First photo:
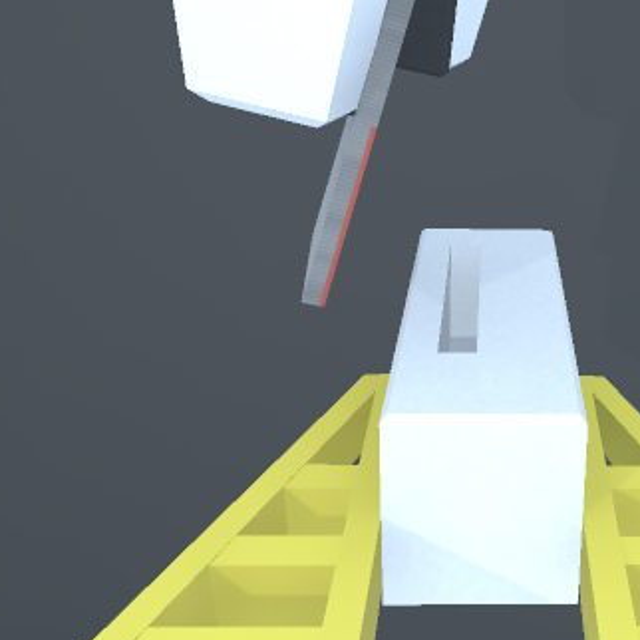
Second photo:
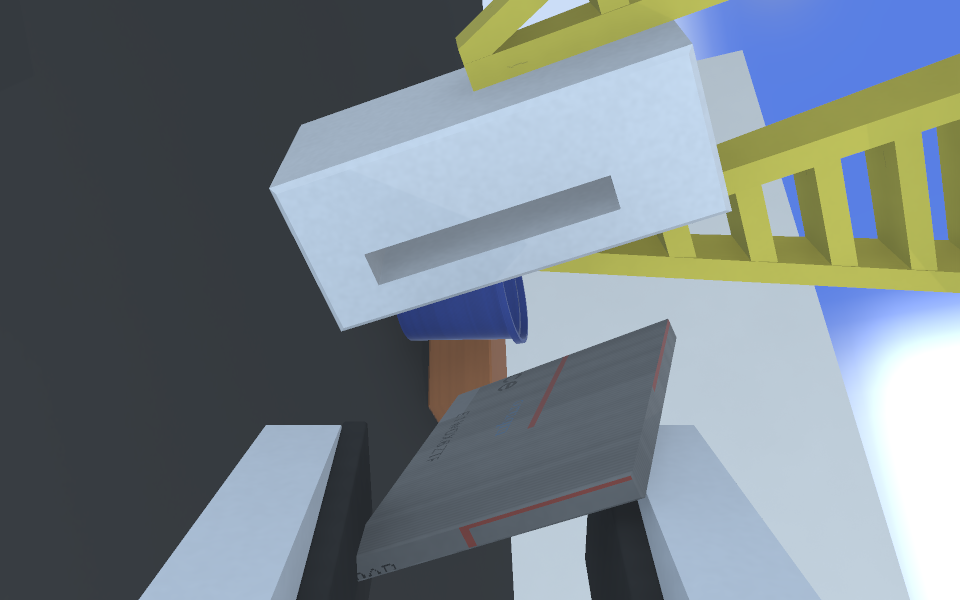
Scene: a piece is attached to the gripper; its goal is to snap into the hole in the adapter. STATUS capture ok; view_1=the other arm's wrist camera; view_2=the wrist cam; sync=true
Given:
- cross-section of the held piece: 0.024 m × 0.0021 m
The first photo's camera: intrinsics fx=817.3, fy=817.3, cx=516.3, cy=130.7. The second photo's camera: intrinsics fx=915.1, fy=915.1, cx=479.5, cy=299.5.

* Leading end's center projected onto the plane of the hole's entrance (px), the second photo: [560, 346]
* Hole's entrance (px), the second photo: [490, 232]
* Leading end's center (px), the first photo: [317, 268]

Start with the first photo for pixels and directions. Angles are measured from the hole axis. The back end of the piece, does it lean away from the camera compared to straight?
Yes

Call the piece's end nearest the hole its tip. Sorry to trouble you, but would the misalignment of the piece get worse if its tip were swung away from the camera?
No

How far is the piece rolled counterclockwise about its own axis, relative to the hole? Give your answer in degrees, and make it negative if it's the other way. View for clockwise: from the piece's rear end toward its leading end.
9

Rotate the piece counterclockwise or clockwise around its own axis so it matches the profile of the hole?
Clockwise

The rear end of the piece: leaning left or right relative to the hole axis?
Right

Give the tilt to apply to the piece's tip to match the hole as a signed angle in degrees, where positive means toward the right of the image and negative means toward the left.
+17°
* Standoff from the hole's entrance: 0.004 m

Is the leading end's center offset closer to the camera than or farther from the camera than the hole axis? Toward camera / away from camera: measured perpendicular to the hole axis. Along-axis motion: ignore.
Closer

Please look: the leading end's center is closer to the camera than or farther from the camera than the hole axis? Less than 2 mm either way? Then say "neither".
neither

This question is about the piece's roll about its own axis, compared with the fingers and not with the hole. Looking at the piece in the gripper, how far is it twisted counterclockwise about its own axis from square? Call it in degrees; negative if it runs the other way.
26
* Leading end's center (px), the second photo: [563, 366]
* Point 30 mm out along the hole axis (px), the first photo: [464, 20]
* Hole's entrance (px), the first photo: [462, 291]
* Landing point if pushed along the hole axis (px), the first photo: [318, 301]
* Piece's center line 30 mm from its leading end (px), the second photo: [489, 517]
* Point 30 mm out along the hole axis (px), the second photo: [495, 416]
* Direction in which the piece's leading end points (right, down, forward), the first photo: [-0.29, 0.95, 0.06]

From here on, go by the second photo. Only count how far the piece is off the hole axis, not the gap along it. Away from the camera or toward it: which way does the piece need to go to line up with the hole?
toward
